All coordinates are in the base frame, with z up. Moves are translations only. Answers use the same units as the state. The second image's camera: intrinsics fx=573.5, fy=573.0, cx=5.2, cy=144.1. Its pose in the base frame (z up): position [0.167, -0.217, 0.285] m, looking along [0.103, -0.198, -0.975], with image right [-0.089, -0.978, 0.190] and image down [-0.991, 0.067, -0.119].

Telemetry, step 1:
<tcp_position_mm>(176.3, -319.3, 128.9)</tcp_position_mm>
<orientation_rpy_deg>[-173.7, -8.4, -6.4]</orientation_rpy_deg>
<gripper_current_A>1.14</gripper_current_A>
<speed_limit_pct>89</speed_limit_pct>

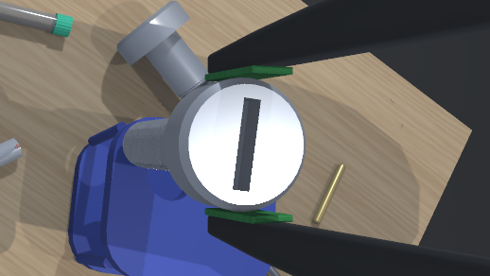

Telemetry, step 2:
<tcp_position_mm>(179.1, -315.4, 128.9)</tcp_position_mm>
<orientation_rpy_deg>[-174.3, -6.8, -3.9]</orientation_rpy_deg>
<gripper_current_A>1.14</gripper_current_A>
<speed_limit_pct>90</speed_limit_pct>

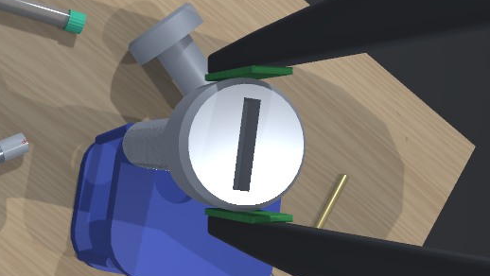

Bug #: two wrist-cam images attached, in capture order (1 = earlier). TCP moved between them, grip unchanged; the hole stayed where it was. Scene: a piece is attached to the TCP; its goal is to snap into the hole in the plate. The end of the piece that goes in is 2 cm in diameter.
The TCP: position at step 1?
(176.3, -319.3, 128.9)
